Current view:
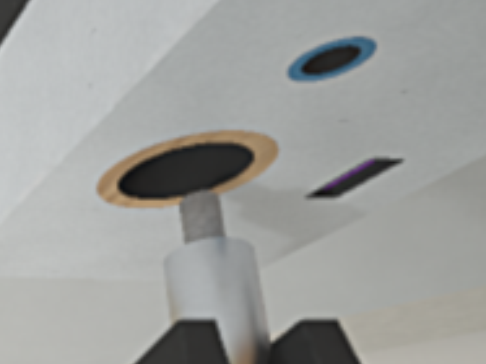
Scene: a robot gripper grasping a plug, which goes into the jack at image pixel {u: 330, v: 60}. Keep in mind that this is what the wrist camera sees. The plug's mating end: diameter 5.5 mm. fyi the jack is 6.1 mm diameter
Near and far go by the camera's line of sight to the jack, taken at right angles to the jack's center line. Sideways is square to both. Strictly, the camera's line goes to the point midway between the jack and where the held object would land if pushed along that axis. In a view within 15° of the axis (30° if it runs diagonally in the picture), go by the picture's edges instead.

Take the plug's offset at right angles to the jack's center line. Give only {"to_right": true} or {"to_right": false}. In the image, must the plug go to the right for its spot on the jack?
{"to_right": true}
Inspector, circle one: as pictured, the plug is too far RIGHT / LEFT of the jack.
Left
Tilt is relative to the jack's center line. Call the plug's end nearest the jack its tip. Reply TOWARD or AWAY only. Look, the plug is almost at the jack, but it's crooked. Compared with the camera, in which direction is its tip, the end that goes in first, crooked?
AWAY
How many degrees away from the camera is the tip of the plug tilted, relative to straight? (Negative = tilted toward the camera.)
9.6°
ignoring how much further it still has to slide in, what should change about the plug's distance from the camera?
make it closer
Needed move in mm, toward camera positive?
21.4 mm
